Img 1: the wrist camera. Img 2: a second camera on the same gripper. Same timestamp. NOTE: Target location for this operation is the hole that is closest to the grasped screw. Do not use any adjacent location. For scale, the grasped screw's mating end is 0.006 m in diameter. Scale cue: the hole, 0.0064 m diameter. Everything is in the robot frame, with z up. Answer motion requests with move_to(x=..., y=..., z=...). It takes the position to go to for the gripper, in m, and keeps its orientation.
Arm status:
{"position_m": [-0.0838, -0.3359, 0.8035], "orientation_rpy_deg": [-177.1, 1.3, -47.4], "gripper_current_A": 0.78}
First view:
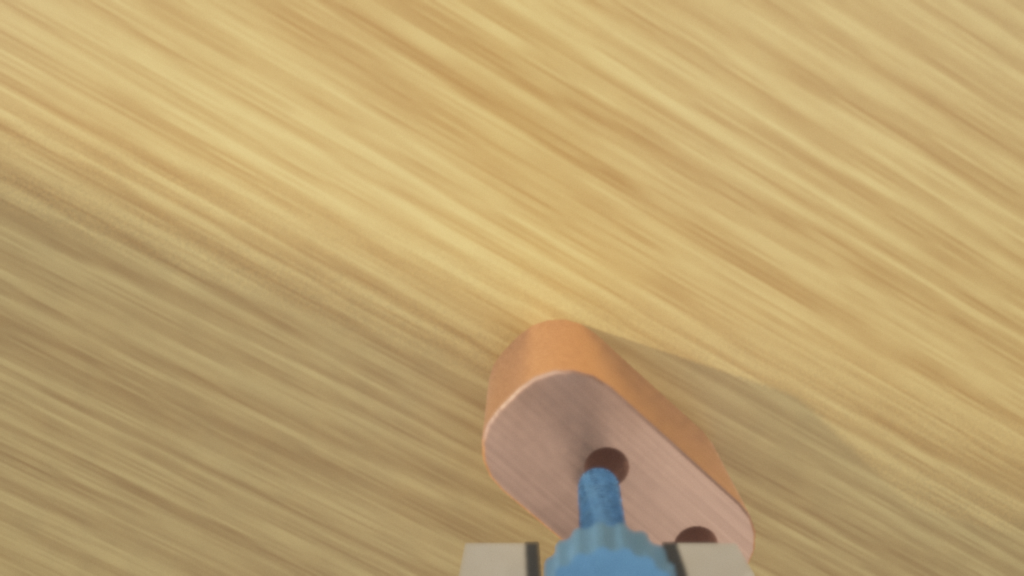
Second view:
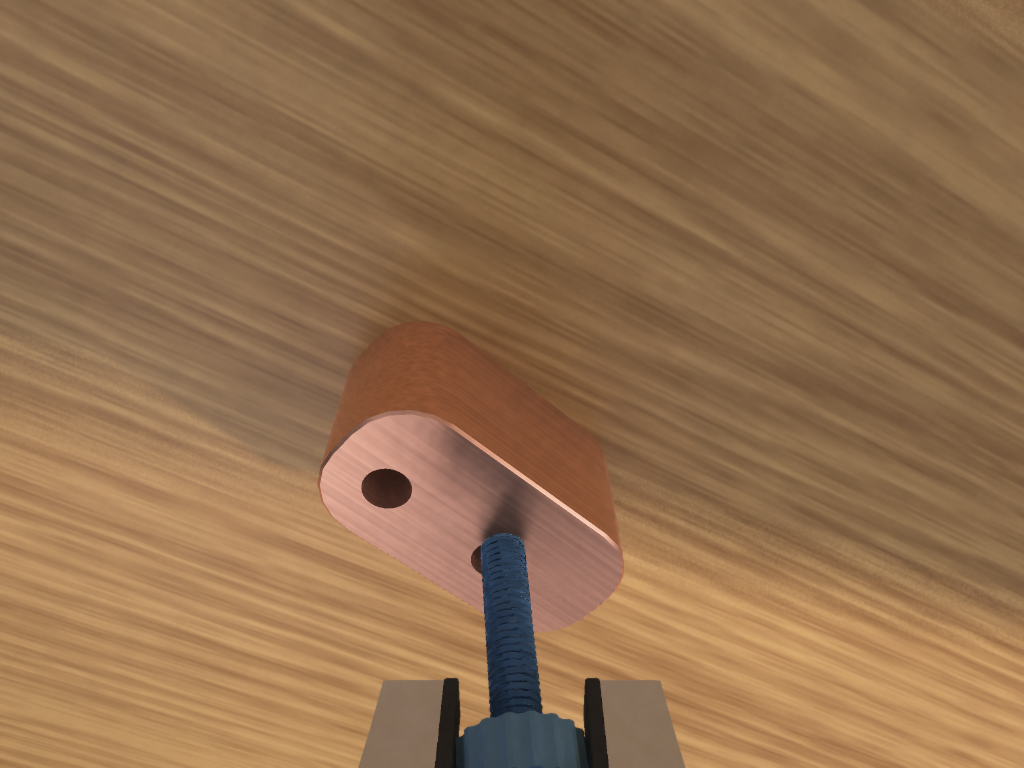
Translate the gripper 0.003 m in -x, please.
move_to(x=-0.0868, y=-0.3359, z=0.8035)
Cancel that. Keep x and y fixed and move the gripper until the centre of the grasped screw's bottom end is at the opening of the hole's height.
move_to(x=-0.0838, y=-0.3359, z=0.8030)
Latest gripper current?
0.78 A
